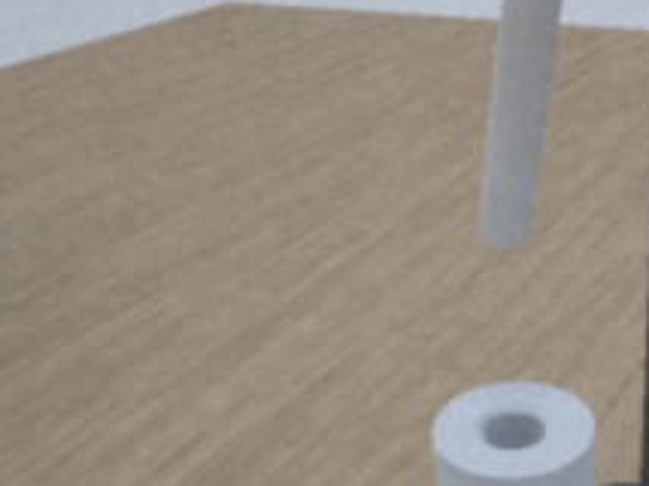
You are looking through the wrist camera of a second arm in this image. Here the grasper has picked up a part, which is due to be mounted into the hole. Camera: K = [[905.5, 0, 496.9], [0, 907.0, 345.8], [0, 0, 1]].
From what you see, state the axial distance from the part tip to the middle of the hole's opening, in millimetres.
19.9

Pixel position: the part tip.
(503, 233)

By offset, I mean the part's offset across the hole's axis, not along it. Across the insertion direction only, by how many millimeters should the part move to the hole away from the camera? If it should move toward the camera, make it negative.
-13.5 mm

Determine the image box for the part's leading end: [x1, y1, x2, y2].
[478, 221, 529, 247]

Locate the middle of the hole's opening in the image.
(513, 426)

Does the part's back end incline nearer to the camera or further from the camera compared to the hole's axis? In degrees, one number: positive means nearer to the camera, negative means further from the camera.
5.6

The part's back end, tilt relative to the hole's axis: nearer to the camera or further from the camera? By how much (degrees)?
5.6° nearer

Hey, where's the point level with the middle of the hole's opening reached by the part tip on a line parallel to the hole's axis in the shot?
(510, 368)

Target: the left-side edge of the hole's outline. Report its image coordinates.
(481, 427)

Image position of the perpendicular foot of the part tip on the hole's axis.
(505, 282)

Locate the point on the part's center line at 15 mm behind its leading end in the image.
(517, 119)

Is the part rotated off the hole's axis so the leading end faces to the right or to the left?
left

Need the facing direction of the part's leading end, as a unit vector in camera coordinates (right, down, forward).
[-0.10, 0.80, 0.59]
